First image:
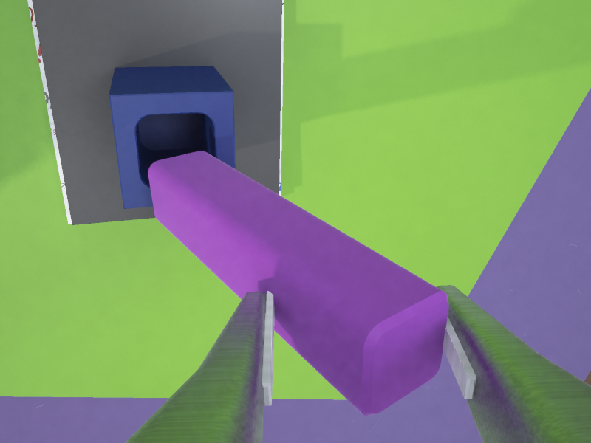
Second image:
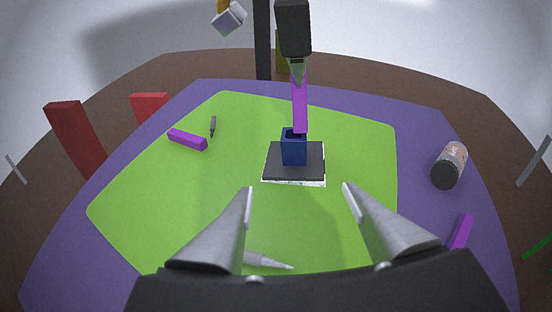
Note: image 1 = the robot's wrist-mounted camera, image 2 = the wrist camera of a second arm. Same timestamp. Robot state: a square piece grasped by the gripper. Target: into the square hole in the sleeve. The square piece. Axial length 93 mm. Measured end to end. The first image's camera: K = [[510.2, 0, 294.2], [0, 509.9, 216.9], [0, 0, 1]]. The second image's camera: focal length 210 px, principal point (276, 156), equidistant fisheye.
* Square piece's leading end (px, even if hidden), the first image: (181, 185)
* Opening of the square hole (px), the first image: (177, 151)
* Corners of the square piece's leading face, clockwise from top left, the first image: (149, 165), (204, 152), (210, 203), (158, 219)
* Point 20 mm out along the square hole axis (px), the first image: (182, 174)
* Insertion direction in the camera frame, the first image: [-0.27, -0.42, 0.87]
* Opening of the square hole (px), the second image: (293, 133)
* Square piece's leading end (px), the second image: (300, 131)
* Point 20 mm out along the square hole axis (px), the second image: (292, 121)
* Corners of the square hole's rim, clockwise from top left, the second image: (286, 129), (302, 129), (301, 138), (284, 138)
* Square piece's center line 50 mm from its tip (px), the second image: (299, 95)
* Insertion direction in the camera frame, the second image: [0.11, 0.75, 0.66]
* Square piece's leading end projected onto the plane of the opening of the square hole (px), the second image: (300, 133)
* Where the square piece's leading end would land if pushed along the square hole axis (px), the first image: (180, 181)

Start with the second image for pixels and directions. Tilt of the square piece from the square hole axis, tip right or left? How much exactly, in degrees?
Left, 1°

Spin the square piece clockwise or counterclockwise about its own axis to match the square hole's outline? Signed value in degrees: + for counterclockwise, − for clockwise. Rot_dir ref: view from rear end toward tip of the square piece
-3

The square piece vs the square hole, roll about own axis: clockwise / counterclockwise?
Counterclockwise

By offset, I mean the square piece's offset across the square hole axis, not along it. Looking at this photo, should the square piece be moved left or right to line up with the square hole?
It should be moved left.

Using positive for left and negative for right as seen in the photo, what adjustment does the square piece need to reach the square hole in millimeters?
+9.6 mm

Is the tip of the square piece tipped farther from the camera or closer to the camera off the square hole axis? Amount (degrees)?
Closer, 20°

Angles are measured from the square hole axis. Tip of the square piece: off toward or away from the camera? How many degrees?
Toward, 20°

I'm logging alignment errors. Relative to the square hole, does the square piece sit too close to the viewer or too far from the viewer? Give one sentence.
It sits too close to the viewer.

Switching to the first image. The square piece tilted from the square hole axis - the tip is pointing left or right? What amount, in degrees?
Left, 20°

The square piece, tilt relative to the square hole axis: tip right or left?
Left
